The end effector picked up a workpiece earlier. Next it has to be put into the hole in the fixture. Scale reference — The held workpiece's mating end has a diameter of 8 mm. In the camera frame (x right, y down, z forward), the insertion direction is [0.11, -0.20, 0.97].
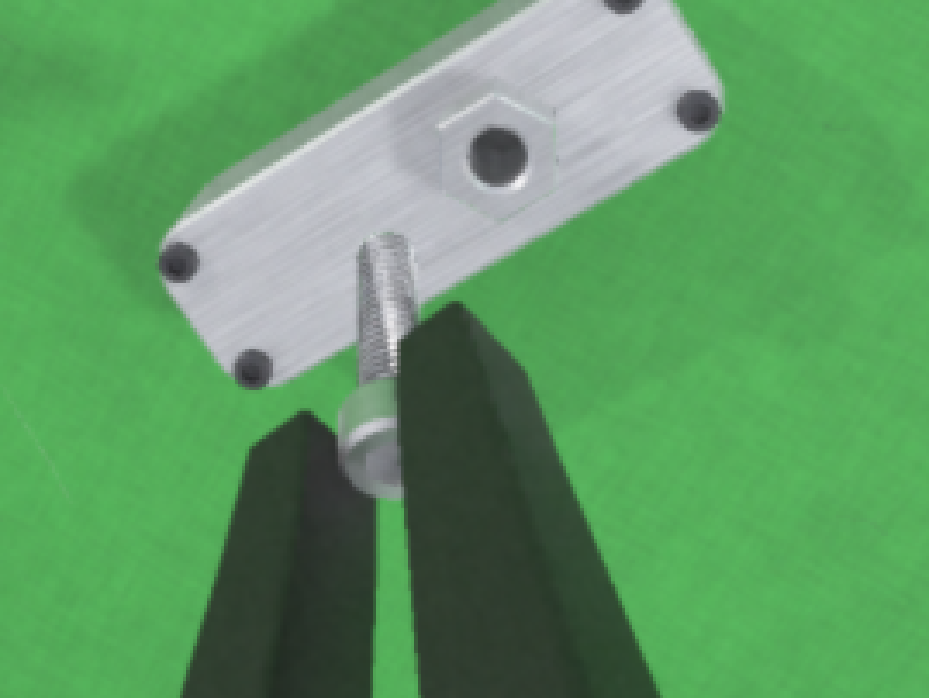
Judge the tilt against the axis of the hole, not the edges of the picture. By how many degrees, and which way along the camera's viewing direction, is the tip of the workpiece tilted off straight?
16° toward the camera
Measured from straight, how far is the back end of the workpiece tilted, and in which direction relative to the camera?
16°, away from the camera
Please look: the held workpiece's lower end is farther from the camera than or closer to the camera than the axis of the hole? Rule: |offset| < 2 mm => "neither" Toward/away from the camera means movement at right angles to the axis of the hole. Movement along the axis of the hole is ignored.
Farther
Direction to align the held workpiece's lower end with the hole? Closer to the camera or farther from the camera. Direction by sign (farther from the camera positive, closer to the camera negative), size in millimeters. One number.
-7
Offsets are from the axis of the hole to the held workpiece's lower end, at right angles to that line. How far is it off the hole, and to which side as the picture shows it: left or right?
13 mm to the left
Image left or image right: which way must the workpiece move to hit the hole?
Image right
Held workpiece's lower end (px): [385, 253]
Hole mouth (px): [497, 158]
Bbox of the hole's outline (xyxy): [466, 129, 528, 188]
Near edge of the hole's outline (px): [503, 130]
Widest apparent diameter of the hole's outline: 62 px
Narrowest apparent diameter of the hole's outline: 58 px
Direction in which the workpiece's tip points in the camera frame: [-0.04, -0.49, 0.87]
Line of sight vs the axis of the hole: 17°
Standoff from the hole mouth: 30 mm
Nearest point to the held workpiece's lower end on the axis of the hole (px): [489, 226]
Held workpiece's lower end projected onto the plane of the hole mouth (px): [408, 183]
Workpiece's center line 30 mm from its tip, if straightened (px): [353, 353]
